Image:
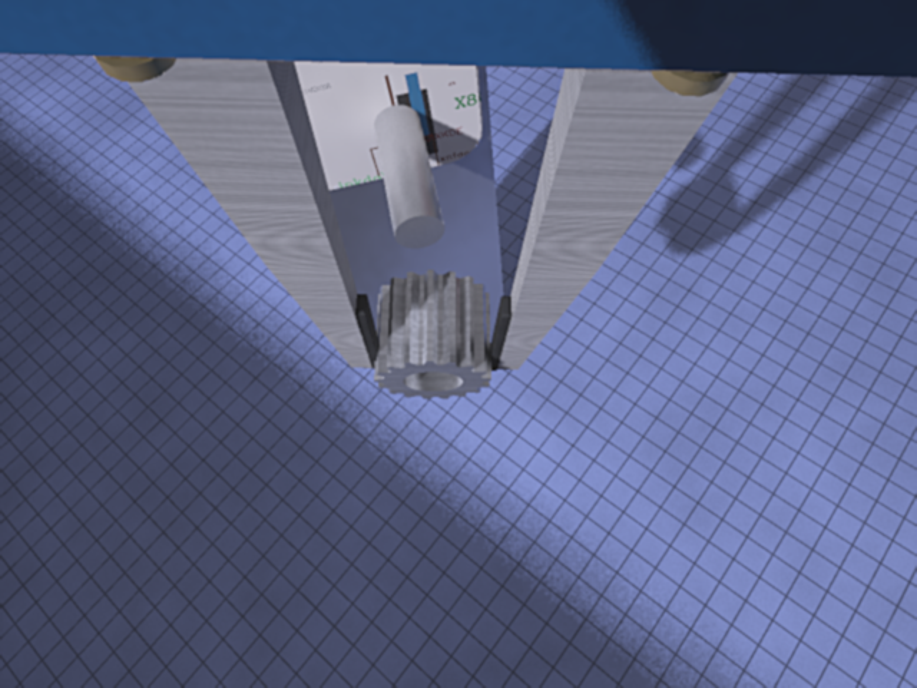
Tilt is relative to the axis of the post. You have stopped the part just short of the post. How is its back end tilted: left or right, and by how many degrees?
Left, 11°

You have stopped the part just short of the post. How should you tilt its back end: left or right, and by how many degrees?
Right, 11°

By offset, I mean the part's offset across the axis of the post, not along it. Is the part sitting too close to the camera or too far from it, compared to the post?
Too far

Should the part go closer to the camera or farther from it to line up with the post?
Closer

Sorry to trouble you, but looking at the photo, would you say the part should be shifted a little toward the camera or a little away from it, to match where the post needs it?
toward

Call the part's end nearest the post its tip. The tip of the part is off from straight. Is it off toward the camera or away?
toward

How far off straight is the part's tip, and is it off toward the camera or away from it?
4°, toward the camera
